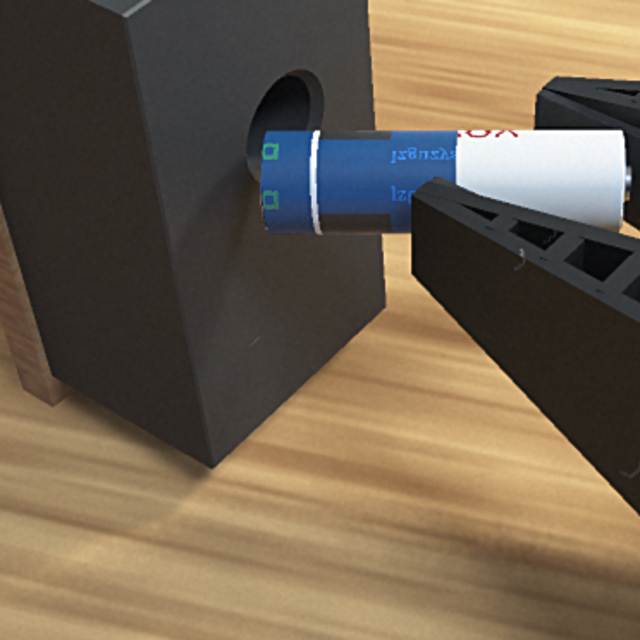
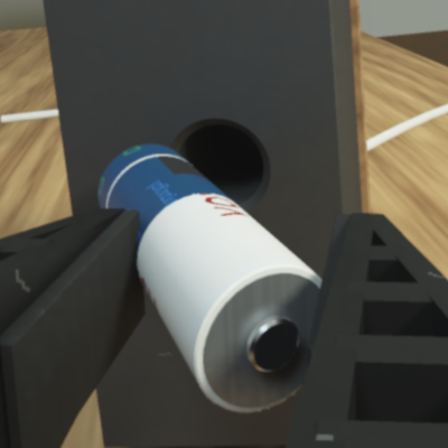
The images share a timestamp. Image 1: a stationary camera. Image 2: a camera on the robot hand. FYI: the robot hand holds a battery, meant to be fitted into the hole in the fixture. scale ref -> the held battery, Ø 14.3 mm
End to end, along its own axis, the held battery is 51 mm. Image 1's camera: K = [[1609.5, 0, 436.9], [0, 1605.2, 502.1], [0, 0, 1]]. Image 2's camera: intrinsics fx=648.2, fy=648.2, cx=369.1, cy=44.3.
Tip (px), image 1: x=266, y=182
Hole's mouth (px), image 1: x=286, y=128
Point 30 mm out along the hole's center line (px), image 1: x=453, y=205
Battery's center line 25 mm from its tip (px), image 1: x=443, y=182
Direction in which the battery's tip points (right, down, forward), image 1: [-1.00, -0.01, 0.05]
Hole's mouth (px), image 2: x=218, y=169
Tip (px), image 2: x=145, y=187
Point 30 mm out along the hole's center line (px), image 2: x=150, y=258
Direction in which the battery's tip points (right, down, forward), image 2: [-0.53, -0.10, 0.84]
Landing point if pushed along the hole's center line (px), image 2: x=156, y=176
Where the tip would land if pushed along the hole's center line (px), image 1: x=240, y=169
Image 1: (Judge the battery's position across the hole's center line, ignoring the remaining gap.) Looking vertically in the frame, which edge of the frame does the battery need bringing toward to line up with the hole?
The top edge
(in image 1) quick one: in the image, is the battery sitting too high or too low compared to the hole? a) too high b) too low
b
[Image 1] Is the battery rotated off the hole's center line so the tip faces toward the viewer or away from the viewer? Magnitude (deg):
24 degrees toward
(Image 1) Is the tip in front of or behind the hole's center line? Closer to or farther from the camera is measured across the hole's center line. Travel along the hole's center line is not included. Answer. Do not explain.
In front
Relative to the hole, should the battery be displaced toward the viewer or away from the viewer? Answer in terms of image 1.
Away from the viewer
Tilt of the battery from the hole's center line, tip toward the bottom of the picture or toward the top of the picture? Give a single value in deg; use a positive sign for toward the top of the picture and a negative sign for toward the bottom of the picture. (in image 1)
-25
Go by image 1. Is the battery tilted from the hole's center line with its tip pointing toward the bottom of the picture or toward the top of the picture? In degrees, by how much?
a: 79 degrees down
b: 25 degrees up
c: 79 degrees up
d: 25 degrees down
d
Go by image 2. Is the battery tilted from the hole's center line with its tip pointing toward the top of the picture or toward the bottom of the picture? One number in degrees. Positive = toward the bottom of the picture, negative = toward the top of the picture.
2
